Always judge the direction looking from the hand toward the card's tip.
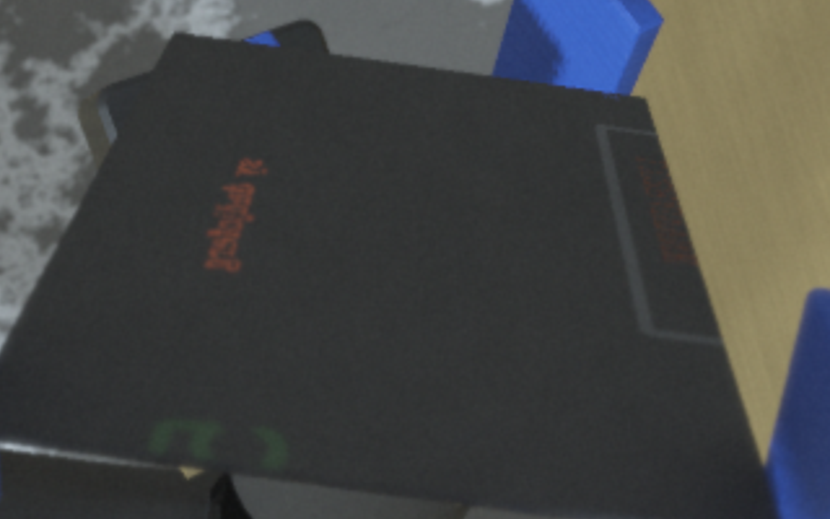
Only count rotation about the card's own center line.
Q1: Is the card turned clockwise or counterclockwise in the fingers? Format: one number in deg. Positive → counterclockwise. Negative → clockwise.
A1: -3
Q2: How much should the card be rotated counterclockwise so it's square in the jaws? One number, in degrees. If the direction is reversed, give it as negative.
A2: 3
